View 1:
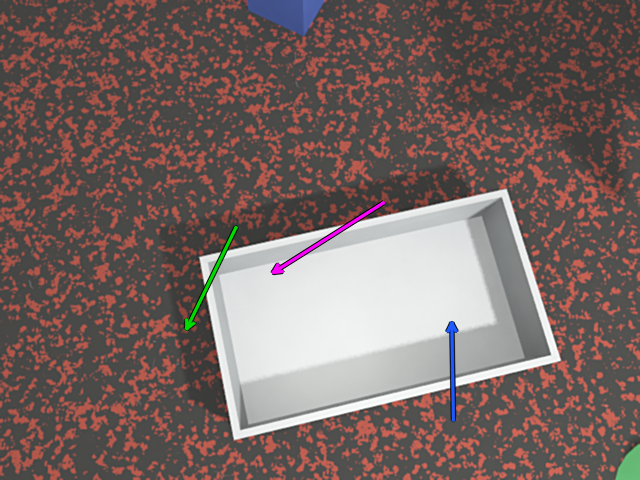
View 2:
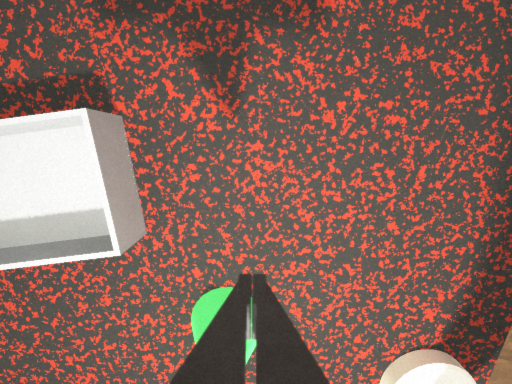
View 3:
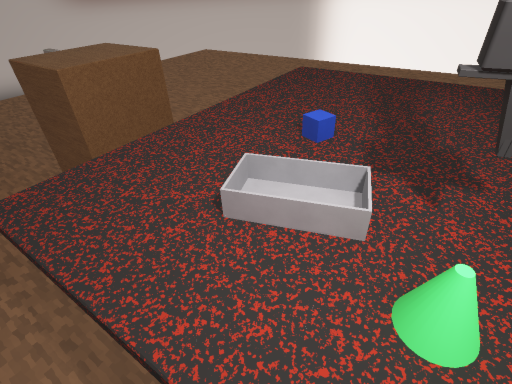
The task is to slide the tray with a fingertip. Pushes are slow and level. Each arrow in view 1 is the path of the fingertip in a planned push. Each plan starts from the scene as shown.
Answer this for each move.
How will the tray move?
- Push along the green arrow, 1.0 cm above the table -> It slides, and turns counterclockwise by about 20° (seen from above).
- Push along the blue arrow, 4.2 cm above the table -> It slides, and turns counterclockwise by about 20° (seen from above).
